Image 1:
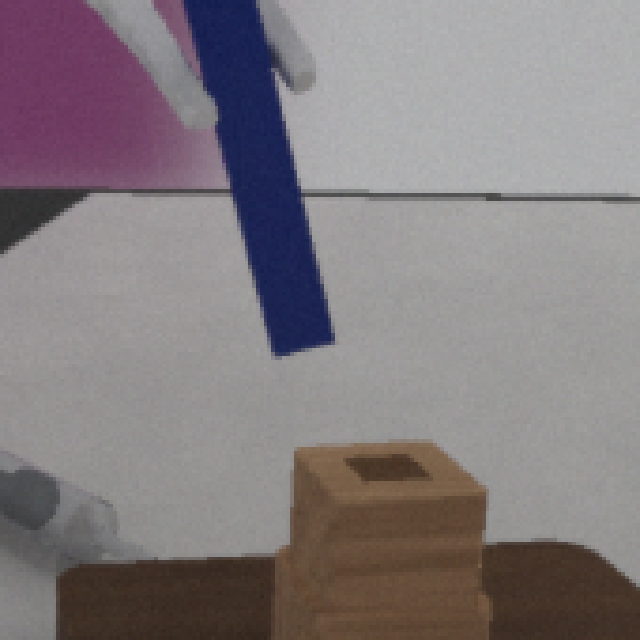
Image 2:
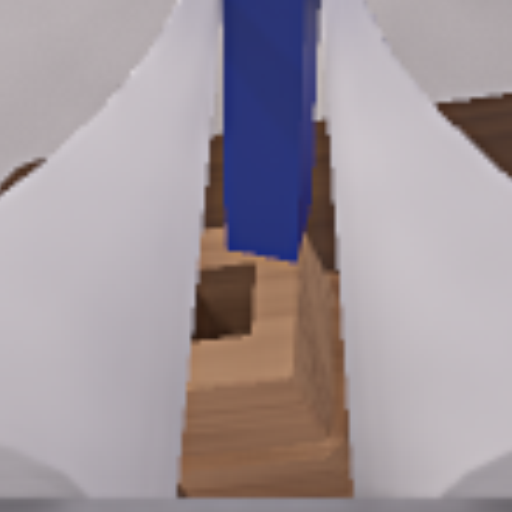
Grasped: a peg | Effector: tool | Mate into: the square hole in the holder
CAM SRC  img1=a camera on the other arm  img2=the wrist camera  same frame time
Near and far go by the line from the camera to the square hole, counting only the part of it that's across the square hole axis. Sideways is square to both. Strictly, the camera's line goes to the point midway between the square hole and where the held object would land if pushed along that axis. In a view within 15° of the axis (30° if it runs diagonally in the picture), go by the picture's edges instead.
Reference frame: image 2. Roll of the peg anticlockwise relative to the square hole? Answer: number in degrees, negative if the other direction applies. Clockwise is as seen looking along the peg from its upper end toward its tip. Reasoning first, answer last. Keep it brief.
Across its tip, its midline runs from (233, 218) to (304, 231)
Matched to the square hole, that would run from (232, 223) to (305, 226)
So it's rolled about 9° clockwise
Answer: -9
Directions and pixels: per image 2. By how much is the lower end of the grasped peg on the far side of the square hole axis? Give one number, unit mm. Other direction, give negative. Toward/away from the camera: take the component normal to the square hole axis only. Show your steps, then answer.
Image 2: tip at (269, 224), square hole at (217, 302)
Image 1: tip at (300, 338), square hole at (386, 467)
Let g be the gap along the axis, d the offset away from image 2's camera, and s the offset to the right in image 2
s ≈ 10.3 mm
In image 2 it looks 3.9 mm out along the axis: 0.56 g + 0.83 d - 0.03 s = 3.9
In image 1 it looks 18.0 mm out along the axis: 0.94 g - 0.22 d - 0.27 s = 18.0
Solving: g = 20.1 mm, d = -8.5 mm
Answer: -8.5
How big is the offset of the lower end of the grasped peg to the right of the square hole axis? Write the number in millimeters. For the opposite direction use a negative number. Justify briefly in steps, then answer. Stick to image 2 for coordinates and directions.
Tip at (269, 224), square hole at (217, 302)
Gap along the axis ≈ 20.2 mm
Pushed straight in, it lands at (312, 308)
Its miss has a component of 80.1 px to the right
Scale that way ≈ 7.79 px/mm
Offset = 80.1 / 7.79 = 10.3 mm
Answer: 10.3
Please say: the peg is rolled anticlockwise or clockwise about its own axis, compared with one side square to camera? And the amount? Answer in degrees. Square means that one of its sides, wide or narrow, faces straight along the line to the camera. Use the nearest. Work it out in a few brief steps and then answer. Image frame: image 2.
Across its tip, its midline runs from (233, 218) to (304, 231)
Square to the camera, that would run from (232, 224) to (305, 225)
So it's rolled about 12° clockwise
Answer: Clockwise, 12°
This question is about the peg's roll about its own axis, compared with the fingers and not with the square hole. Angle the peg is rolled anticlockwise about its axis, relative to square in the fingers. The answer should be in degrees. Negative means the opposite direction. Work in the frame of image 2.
-12
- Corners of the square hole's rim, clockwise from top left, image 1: (342, 457), (407, 454), (433, 478), (364, 482)
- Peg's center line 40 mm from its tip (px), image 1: (237, 77)
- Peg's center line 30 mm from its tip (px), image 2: (271, 57)
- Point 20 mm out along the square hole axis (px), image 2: (170, 221)
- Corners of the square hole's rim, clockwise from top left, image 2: (185, 270), (256, 262), (251, 335), (178, 343)
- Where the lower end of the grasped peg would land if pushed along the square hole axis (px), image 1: (294, 466)
